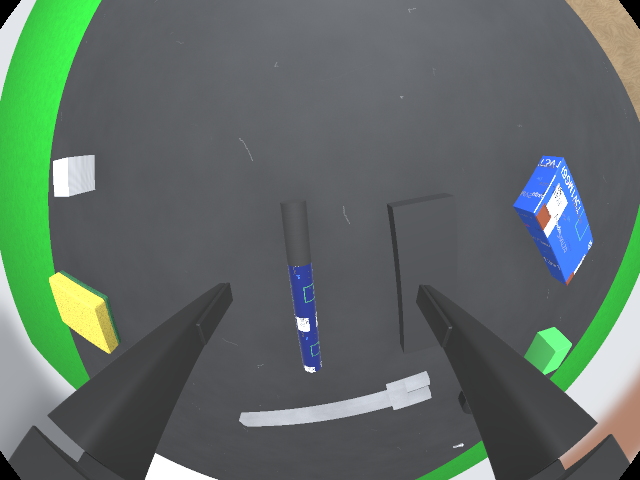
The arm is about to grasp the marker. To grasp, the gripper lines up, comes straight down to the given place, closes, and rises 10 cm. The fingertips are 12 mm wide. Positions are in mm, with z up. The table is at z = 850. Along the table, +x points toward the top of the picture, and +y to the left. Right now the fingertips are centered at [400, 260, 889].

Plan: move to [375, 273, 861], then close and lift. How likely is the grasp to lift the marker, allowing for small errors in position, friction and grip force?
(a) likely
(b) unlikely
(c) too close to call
c

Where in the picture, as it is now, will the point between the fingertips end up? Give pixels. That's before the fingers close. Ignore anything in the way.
[307, 304]

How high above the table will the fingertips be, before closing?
11 mm
